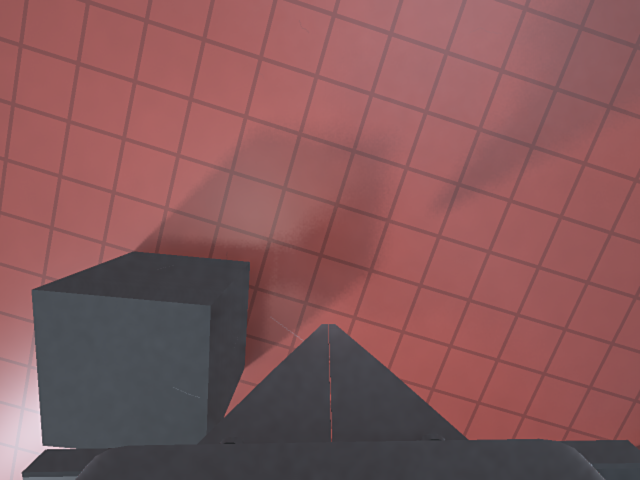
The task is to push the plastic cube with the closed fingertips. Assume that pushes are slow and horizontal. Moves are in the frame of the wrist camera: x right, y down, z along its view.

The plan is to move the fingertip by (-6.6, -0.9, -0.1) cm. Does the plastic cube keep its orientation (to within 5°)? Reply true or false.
false

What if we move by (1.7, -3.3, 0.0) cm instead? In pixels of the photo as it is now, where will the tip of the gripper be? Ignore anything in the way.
(371, 247)

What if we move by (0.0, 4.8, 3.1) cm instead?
(326, 409)
